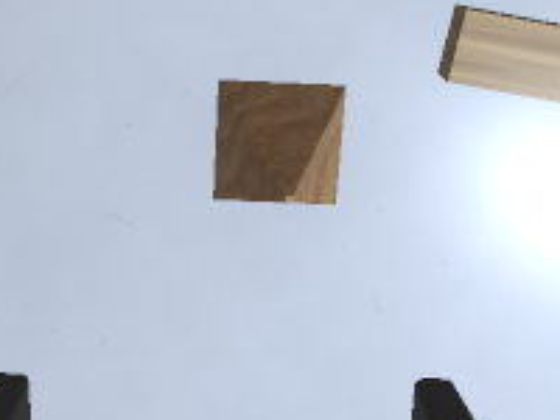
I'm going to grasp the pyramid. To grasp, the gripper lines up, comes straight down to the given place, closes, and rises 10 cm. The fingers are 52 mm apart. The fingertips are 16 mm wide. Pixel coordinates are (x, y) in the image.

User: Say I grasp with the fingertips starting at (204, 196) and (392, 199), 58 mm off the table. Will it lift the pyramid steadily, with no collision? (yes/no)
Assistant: no
